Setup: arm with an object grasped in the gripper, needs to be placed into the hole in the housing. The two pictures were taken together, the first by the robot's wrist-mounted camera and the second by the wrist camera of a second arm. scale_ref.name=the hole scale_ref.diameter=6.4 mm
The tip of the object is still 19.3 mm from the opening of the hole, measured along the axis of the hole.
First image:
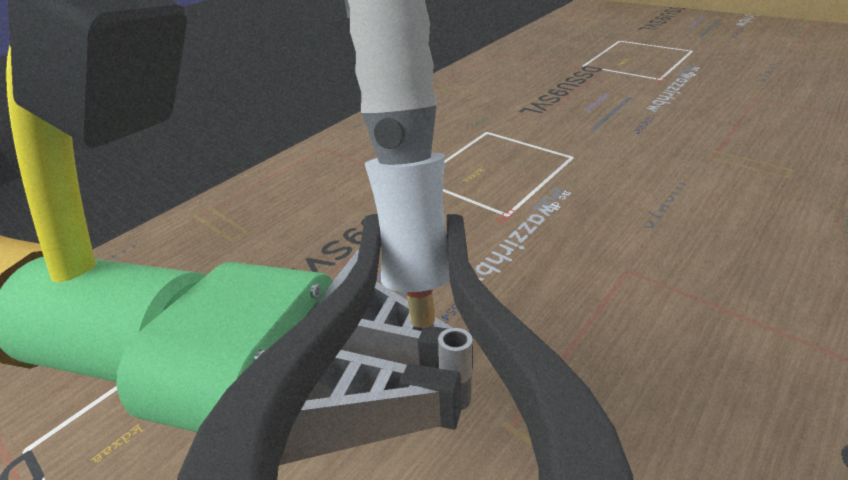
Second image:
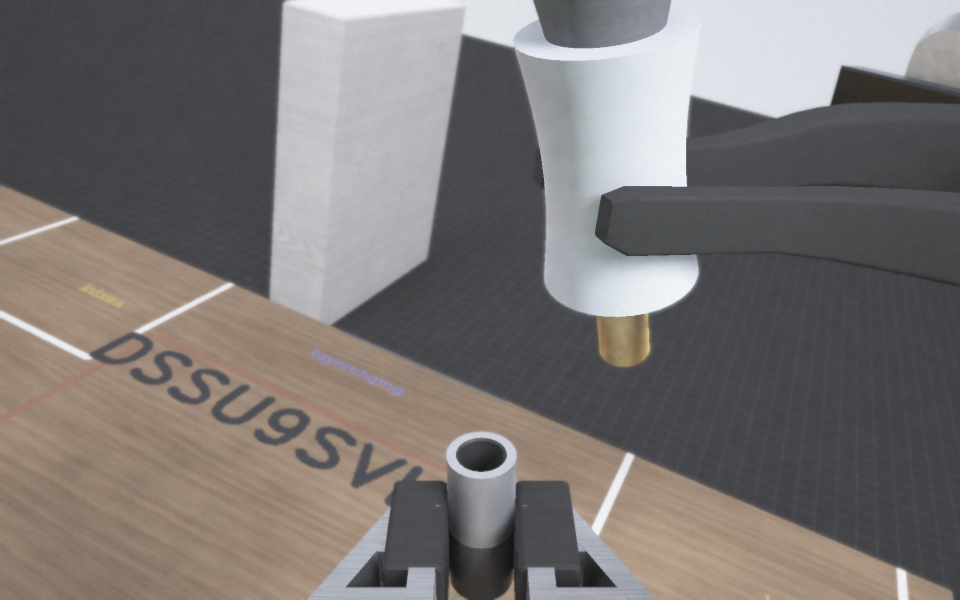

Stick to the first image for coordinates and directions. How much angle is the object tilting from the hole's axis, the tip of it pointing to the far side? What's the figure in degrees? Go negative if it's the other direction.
-10
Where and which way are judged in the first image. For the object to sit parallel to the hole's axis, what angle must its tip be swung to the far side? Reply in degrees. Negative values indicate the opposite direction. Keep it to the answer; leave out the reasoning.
10
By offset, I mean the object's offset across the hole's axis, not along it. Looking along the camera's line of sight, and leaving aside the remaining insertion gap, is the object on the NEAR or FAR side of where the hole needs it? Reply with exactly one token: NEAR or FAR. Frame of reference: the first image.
NEAR
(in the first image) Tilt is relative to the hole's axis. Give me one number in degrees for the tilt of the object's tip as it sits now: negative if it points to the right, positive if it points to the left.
-4°
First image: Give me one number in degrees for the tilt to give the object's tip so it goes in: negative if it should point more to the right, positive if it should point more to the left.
+4°
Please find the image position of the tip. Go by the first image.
(423, 321)
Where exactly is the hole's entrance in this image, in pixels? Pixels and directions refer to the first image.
(455, 339)
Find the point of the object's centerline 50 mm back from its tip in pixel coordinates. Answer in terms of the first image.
(398, 103)
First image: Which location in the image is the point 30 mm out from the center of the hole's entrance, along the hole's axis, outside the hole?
(454, 248)
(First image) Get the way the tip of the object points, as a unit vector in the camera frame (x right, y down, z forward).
[0.10, 0.94, 0.33]
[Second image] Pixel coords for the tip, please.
(624, 351)
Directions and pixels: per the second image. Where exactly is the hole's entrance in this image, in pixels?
(481, 454)
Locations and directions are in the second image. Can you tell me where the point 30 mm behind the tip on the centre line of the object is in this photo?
(610, 117)
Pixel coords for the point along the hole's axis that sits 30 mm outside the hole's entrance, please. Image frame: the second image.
(481, 258)
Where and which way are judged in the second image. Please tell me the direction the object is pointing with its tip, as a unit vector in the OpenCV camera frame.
[0.15, 0.81, 0.57]
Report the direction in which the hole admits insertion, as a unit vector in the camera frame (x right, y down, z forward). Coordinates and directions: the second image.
[0.00, 0.88, 0.48]
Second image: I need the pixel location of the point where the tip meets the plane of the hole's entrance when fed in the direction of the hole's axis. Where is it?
(611, 473)
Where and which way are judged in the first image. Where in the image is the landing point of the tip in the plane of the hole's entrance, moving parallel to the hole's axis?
(425, 380)
